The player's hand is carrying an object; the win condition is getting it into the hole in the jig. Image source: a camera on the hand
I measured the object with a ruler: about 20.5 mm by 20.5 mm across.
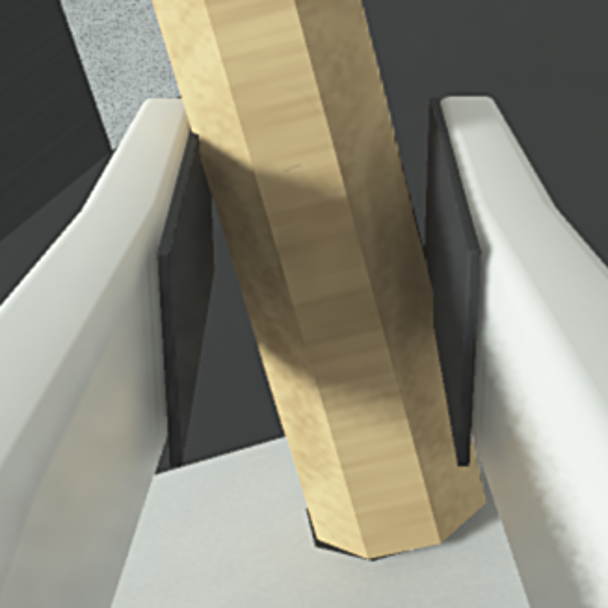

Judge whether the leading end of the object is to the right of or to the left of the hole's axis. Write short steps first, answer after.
Leading end at [399, 500], hole at [392, 503]
Gap along the axis ≈ 1.3 mm
Pushed straight in, it lands at [401, 509]
Its miss has a component of 7.6 px right
Scale that way ≈ 8.17 px/mm
Offset = 7.6 / 8.17 = 0.9 mm
Answer: Right
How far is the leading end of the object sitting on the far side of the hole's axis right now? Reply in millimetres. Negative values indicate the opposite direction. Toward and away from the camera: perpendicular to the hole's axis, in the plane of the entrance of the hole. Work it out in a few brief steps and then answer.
Leading end at [399, 500], hole at [392, 503]
Gap along the axis ≈ 1.3 mm
Pushed straight in, it lands at [401, 509]
Its miss has a component of 8.3 px to the near side
Scale that way ≈ 4.51 px/mm
Offset = 8.3 / 4.51 = 1.8 mm
Answer: -1.8
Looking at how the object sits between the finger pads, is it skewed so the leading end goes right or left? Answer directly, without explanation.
Right
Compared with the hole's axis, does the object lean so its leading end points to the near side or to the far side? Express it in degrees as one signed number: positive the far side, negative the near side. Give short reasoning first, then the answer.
Leading end at [399, 500]
50 mm back along its center line: [292, 116]
If it were straight, that would be at [295, 114]
The difference has a component of 1.2 px to the near side
At about 2.28 px/mm, that's 1.2 / 2.28 = 0.5 mm
Its back end leans asin(0.5 / 50) = 1° that way, so its leading end points to the far side
Answer: 1
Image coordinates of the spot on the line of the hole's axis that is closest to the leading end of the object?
[389, 494]
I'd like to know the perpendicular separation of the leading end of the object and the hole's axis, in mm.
2.1
